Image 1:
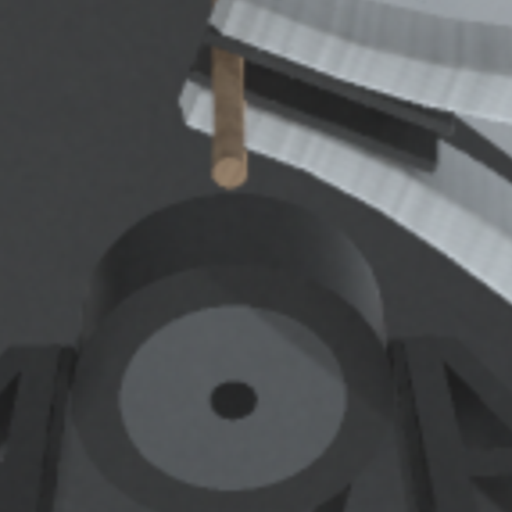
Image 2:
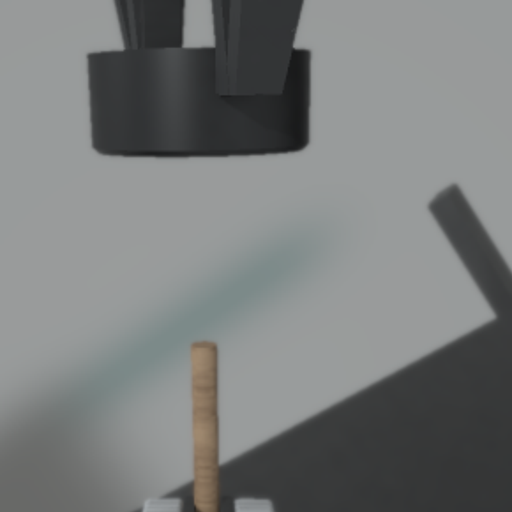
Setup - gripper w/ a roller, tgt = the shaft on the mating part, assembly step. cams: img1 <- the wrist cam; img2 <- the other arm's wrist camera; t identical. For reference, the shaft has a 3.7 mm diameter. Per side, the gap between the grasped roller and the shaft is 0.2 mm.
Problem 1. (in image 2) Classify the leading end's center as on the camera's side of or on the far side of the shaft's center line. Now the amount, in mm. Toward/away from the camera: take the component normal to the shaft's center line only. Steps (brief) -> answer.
Image 2: leading end at (200, 150), shaft at (204, 344)
Image 1: leading end at (232, 317), shaft at (229, 172)
Let g be the gap along the axis, d the offset away from image 2's camera, and s the offset to the right in image 2
s ≈ 0.0 mm
In image 2 it looks 25.2 mm out along the axis: 0.97 g + 0.26 d = 25.2
In image 1 it looks 0.0 mm across the axis (right is positive): -0.94 d + 0.33 s = 0.0
Solving: g = 26.0 mm, d = 0.0 mm
Answer: 0.0 mm

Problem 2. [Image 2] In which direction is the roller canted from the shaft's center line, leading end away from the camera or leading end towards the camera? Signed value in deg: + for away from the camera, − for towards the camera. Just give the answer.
0
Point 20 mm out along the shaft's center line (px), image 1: (231, 280)
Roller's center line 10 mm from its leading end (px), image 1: (233, 386)
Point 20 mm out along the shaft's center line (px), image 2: (201, 198)
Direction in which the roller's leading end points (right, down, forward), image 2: [0.02, 0.95, 0.32]
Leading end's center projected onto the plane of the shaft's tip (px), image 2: (204, 344)
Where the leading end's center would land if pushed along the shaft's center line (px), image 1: (229, 172)
